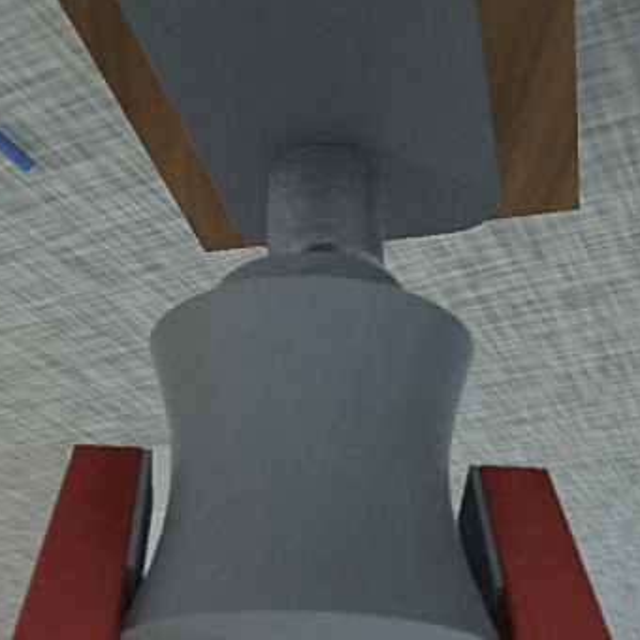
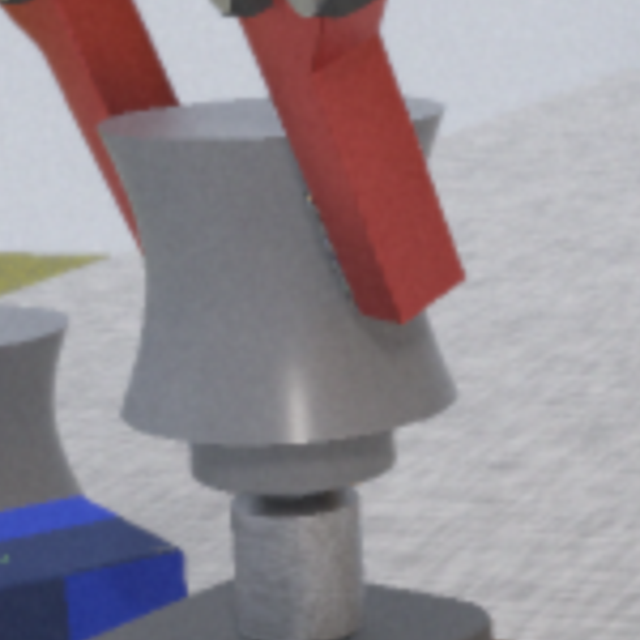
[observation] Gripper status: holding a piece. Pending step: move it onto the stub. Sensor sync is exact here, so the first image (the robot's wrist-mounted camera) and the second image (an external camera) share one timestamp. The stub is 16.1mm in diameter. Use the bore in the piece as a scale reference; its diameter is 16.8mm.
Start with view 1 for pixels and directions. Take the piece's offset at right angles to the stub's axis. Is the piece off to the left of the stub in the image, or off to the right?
It's off to the left.
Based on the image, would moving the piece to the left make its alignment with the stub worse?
Yes
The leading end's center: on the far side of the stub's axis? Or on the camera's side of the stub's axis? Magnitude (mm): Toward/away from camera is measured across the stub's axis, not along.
Camera's side, 1.4 mm
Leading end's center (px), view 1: (309, 300)
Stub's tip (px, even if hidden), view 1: (325, 287)
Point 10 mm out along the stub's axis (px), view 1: (325, 355)
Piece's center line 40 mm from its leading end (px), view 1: (308, 628)
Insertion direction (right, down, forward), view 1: [0.04, -0.80, 0.60]
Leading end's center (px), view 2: (293, 467)
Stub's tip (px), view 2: (293, 483)
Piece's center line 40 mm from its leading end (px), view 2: (273, 139)
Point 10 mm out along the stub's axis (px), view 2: (288, 404)
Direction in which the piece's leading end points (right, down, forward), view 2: [0.05, 0.97, 0.24]
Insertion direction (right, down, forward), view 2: [0.05, 0.97, 0.25]
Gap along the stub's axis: 2.7 mm
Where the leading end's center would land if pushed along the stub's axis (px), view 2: (295, 488)
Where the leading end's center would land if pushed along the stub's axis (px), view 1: (309, 282)
